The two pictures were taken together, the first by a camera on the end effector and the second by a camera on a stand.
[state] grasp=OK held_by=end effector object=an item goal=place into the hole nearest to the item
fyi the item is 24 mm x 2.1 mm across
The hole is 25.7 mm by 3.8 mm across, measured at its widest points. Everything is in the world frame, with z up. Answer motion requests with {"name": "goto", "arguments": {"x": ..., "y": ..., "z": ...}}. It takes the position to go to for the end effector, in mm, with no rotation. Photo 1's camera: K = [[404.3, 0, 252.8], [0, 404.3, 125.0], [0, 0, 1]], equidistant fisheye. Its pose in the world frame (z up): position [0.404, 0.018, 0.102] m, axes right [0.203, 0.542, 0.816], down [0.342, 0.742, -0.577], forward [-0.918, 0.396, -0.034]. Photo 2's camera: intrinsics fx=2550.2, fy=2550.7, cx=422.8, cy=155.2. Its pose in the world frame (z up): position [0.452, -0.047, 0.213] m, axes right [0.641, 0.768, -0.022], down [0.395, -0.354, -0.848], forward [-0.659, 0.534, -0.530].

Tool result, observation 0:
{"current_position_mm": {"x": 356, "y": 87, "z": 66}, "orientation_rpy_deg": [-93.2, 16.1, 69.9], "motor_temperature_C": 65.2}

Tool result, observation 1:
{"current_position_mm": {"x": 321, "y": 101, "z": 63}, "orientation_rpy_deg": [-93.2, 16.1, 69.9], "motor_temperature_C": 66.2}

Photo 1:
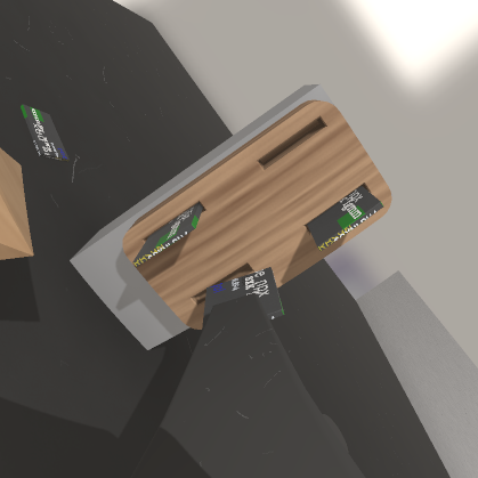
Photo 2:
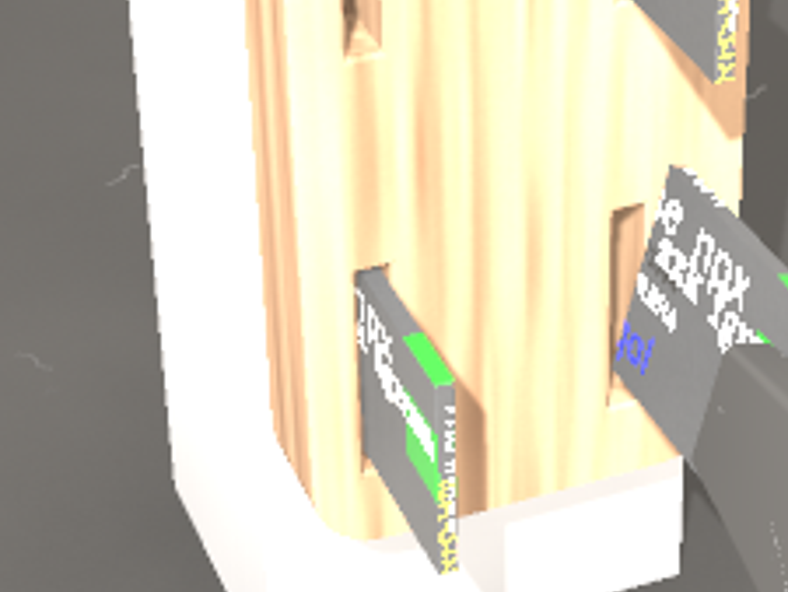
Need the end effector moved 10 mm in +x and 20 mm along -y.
{"name": "goto", "arguments": {"x": 331, "y": 81, "z": 63}}
